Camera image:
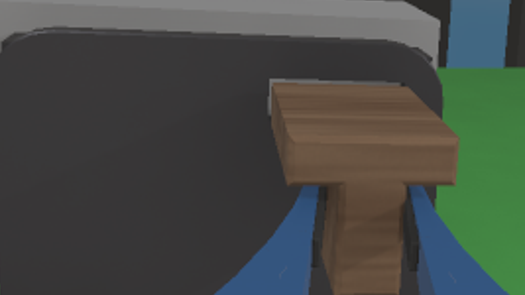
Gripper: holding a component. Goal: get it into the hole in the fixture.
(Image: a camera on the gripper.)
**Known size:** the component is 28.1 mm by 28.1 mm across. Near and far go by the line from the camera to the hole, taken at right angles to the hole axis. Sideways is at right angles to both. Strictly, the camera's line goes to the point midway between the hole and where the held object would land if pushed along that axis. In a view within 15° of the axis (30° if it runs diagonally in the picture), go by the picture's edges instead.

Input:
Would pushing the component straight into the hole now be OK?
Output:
Yes. It's lined up and straight, so slide it straight in.
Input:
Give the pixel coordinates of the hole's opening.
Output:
(335, 146)
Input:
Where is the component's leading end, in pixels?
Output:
(337, 148)
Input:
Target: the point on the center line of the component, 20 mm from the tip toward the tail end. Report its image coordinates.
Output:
(350, 175)
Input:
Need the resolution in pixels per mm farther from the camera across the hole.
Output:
4.5
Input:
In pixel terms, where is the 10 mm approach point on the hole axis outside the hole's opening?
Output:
(341, 159)
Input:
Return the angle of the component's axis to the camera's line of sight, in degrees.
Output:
16
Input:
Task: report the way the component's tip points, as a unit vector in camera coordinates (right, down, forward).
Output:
[-0.22, -0.28, 0.94]
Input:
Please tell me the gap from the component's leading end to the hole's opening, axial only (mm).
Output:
2
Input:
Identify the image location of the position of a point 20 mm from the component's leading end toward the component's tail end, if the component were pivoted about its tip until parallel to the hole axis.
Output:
(350, 175)
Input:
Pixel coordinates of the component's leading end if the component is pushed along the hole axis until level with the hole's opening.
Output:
(336, 146)
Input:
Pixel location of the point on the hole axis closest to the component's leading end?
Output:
(336, 148)
